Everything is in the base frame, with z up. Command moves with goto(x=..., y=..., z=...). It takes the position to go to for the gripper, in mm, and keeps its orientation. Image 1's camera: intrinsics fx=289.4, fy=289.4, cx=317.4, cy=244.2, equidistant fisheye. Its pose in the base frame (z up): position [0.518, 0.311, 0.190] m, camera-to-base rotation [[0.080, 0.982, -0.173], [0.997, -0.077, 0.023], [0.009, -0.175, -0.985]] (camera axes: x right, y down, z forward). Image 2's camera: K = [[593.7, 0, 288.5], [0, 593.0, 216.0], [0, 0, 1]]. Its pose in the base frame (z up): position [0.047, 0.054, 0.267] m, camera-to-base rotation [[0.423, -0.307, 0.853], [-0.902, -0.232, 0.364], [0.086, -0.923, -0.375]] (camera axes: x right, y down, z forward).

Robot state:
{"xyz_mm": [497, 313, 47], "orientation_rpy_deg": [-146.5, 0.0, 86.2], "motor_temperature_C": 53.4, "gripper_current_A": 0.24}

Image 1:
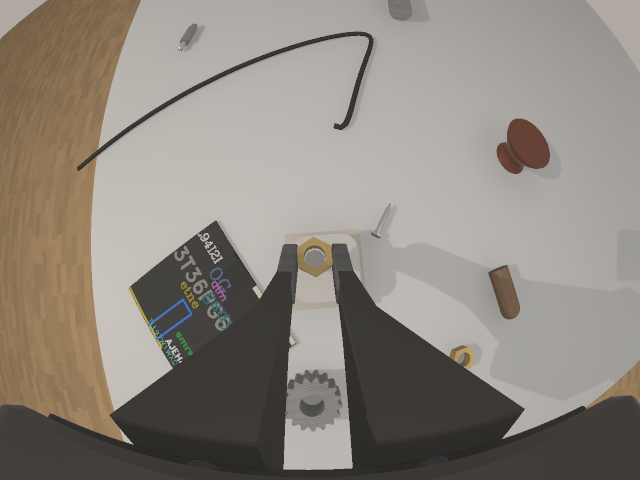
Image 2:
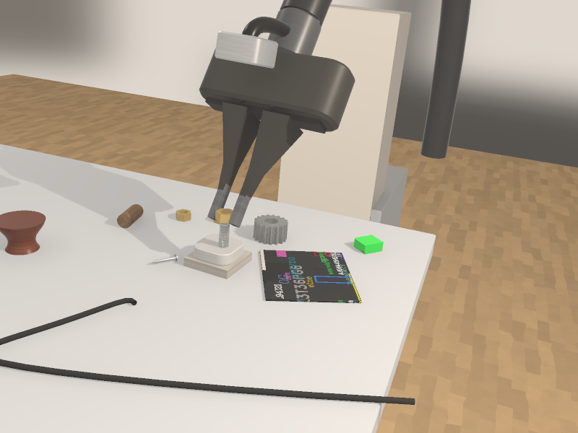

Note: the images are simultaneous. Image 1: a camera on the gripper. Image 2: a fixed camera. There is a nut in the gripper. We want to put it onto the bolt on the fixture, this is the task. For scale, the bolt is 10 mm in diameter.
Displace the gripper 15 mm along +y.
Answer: goto(x=497, y=328, z=47)
